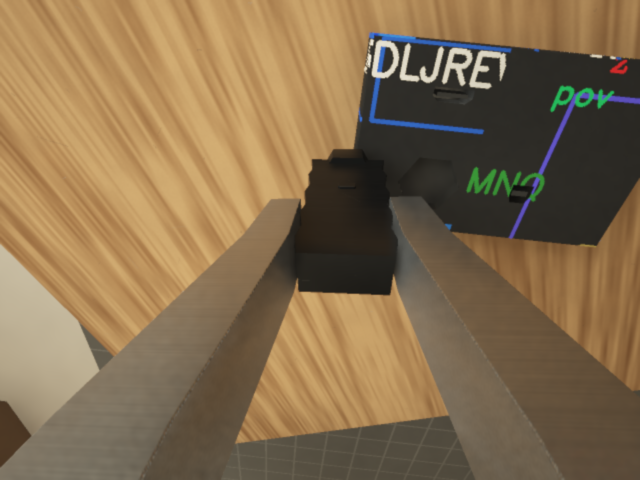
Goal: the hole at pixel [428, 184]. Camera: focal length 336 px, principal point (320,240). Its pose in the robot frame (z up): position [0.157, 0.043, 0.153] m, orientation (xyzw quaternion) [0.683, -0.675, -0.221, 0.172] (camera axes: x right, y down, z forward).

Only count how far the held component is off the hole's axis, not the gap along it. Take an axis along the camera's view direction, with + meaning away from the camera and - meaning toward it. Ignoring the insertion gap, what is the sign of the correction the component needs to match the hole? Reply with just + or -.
+
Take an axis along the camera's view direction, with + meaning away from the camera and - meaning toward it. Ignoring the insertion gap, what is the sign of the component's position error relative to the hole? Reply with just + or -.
-
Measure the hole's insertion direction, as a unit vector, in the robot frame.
[0.00, 0.00, -1.00]
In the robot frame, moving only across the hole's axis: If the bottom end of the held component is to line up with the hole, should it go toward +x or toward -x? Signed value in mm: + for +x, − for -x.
-6.4
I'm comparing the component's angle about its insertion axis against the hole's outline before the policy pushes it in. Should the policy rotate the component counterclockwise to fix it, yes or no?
No.
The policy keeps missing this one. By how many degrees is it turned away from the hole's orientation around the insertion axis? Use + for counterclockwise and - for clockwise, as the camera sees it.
5.5°
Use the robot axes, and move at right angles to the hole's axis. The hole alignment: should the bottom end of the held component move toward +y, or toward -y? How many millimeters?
-y, 34.2 mm
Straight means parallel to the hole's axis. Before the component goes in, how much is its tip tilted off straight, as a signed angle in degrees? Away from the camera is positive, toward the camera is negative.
-4.9°
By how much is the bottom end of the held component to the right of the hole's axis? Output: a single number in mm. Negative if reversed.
-30.1
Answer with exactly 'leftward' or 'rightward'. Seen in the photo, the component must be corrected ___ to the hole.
rightward
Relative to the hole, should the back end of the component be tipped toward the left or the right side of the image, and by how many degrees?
Toward the right side, 2.2 degrees
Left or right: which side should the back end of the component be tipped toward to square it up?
Right
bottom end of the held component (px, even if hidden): (347,170)
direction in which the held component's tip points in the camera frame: [0.08, -0.61, 0.79]
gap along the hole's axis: 2.2 mm
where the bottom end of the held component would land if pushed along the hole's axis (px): (347,168)
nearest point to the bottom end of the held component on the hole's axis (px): (429,186)
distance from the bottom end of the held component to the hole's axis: 34.8 mm
